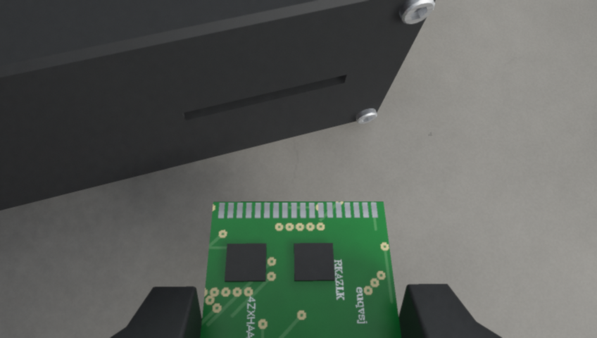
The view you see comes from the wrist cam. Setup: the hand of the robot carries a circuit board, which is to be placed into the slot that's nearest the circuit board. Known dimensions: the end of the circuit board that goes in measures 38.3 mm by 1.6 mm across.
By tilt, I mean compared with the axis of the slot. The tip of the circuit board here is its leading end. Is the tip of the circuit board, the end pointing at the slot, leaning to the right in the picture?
Yes
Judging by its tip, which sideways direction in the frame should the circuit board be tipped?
Left
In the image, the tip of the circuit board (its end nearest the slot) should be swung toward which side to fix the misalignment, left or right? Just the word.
left
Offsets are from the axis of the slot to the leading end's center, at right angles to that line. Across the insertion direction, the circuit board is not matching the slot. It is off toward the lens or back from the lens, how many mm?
Back from the lens, 2 mm.
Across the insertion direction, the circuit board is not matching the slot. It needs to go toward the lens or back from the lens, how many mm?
Toward the lens, 2 mm.
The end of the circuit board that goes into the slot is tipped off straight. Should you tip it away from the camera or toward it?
toward
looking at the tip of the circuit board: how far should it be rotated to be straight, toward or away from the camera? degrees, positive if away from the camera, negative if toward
-11°
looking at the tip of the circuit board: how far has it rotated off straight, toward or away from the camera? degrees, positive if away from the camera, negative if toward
+11°
